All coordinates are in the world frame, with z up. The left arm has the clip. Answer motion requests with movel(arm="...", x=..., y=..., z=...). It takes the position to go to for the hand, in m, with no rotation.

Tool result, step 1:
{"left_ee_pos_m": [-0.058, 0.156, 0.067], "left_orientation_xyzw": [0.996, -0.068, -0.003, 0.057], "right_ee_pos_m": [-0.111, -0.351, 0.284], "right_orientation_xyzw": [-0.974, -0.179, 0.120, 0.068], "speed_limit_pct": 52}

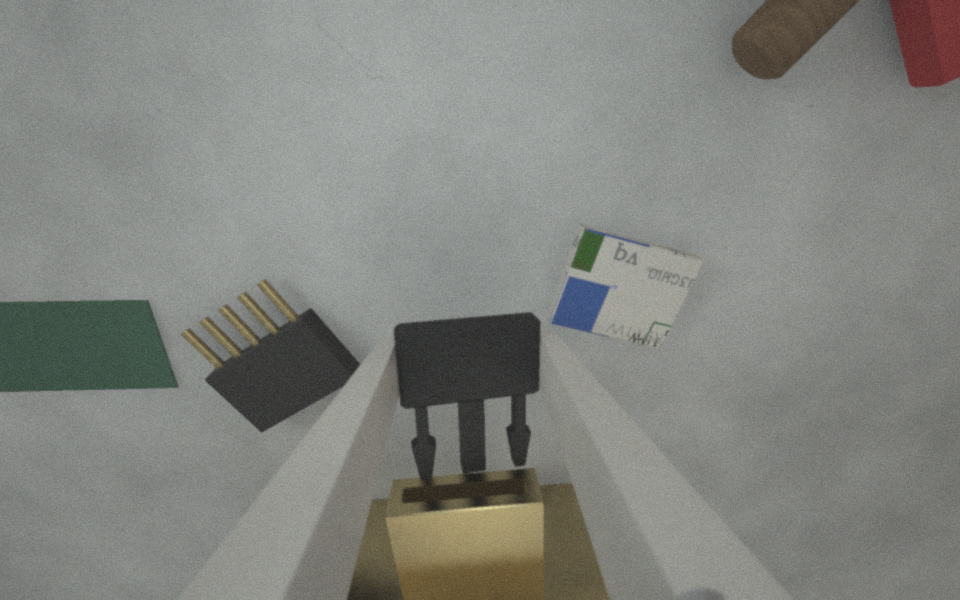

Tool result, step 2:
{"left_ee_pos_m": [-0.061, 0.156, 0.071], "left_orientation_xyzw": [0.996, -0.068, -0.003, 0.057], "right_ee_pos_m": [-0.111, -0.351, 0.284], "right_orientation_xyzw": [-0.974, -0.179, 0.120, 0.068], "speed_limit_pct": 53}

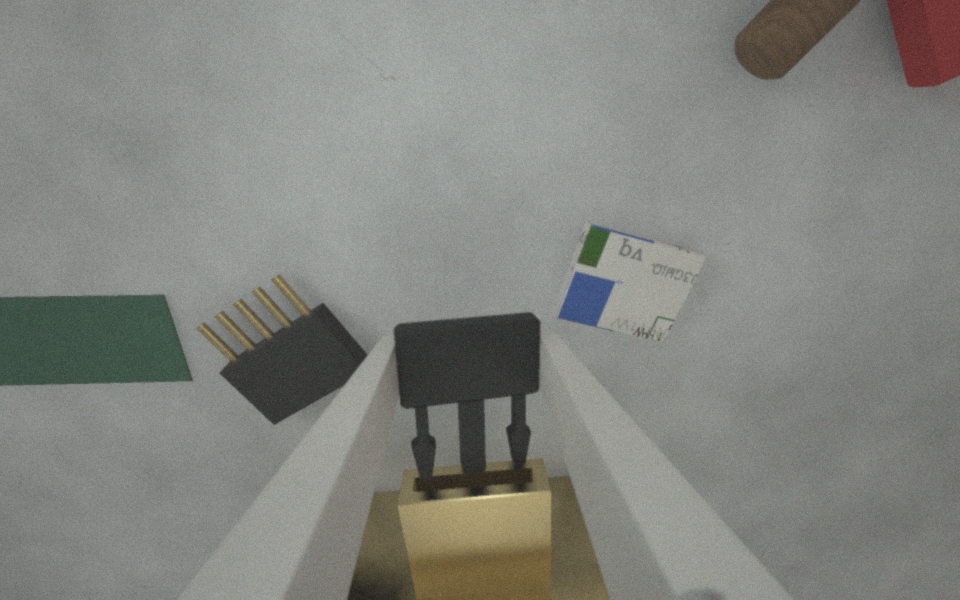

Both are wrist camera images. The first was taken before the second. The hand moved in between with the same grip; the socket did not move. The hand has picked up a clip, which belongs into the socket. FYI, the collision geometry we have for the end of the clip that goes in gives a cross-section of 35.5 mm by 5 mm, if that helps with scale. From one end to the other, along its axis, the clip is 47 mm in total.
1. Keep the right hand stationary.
movel(arm="right", x=-0.111, y=-0.351, z=0.284)
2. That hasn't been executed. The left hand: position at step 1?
[-0.058, 0.156, 0.067]
